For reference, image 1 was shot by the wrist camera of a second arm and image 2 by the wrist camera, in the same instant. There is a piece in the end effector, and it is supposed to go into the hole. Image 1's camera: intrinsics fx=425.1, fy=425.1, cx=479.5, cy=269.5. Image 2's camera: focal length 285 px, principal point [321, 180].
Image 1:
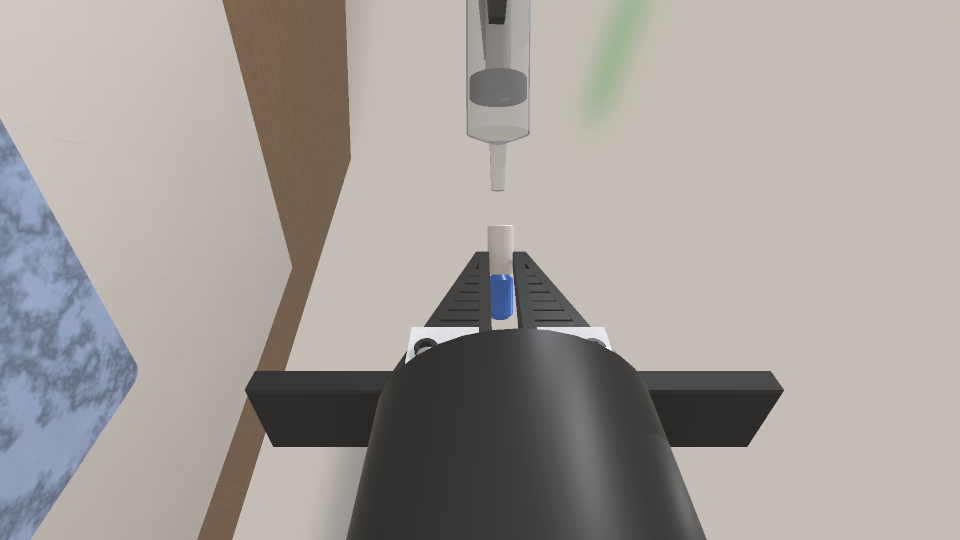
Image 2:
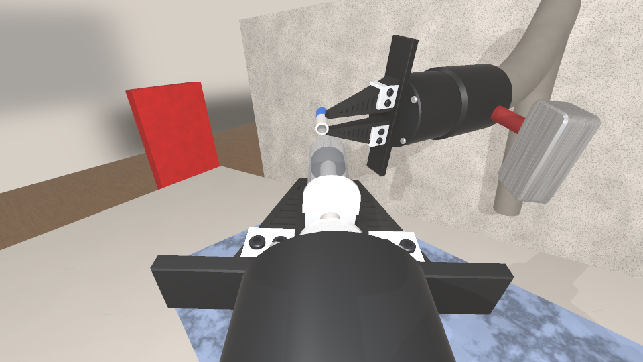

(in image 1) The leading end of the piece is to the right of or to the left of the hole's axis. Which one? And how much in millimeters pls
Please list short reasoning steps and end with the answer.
Leading end at [497, 190], hole at [500, 225]
Gap along the axis ≈ 11.6 mm
Pushed straight in, it lands at [497, 225]
Its miss has a component of 2.7 px left
Scale that way ≈ 2.92 px/mm
Offset = 2.7 / 2.92 = 0.9 mm
Answer: Left, 0.9 mm

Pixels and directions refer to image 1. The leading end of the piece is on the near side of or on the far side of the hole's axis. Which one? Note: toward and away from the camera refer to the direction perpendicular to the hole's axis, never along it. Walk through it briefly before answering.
Image 1: leading end at [497, 190], hole at [500, 225]
Image 2: leading end at [326, 138], hole at [322, 129]
Let g be the gap along the axis, d the offset away from image 1's camera, and s the offset to the right in image 1
s ≈ -0.9 mm
In image 1 it looks 11.7 mm out along the axis: 1.0 g - 0.04 d = 11.7
In image 2 it looks 3.1 mm across the axis (right is positive): -0.99 d + 0.14 s = 3.1
Solving: g = 11.6 mm, d = -3.3 mm
Answer: Near side

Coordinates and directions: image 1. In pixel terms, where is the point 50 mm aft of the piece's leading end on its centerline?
[498, 36]

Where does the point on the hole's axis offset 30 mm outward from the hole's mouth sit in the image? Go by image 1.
[500, 137]

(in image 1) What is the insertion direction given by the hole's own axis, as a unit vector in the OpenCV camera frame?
[0.00, 1.00, 0.07]

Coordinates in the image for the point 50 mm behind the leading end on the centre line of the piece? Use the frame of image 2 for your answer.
[328, 181]

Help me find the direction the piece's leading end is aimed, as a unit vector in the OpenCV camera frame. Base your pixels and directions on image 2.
[0.00, -0.56, 0.83]

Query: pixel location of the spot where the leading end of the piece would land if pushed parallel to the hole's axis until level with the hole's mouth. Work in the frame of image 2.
[326, 130]
